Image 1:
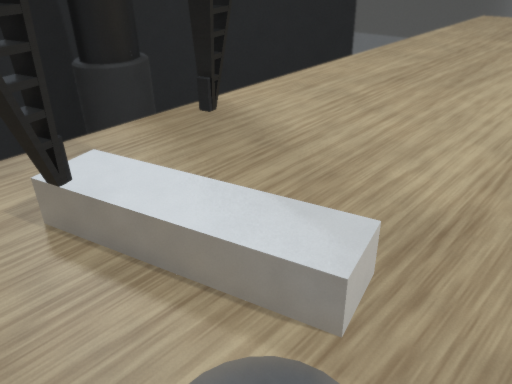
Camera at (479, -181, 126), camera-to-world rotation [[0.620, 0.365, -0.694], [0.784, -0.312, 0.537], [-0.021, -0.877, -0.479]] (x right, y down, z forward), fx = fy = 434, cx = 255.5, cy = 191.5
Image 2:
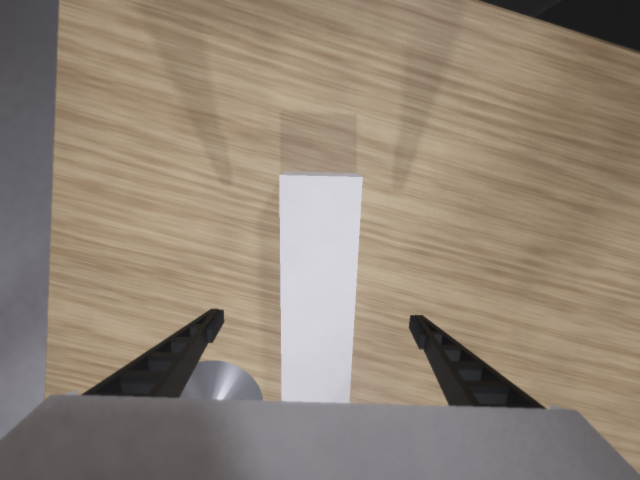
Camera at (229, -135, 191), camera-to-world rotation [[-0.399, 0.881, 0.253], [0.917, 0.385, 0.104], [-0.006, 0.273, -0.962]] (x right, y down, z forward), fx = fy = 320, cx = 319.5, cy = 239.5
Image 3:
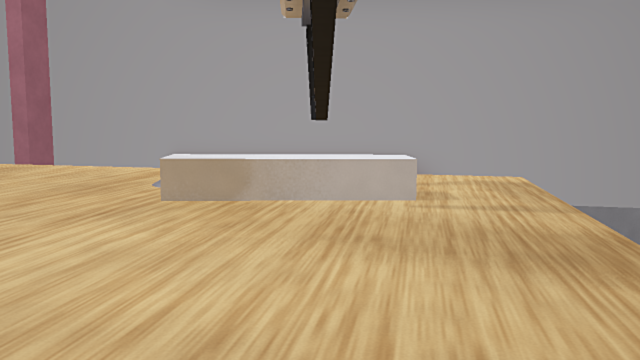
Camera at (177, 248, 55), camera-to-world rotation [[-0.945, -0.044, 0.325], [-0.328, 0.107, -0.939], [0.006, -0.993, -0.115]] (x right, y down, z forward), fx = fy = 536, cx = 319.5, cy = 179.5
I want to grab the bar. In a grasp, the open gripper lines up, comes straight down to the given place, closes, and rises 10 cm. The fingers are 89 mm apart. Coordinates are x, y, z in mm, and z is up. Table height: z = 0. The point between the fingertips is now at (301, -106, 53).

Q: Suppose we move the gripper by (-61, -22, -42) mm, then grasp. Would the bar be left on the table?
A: No.

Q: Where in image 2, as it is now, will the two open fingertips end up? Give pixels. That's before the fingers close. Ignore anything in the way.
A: (244, 173) and (405, 178)

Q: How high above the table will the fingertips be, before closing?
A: 11 mm

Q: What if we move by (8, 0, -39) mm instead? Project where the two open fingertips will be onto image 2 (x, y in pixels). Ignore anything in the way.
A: (238, 294) and (386, 298)

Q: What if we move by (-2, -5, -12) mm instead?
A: (223, 297) and (396, 303)

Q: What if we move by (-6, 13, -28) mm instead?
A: (264, 289) and (421, 294)

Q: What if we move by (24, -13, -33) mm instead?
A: (207, 313) and (357, 318)
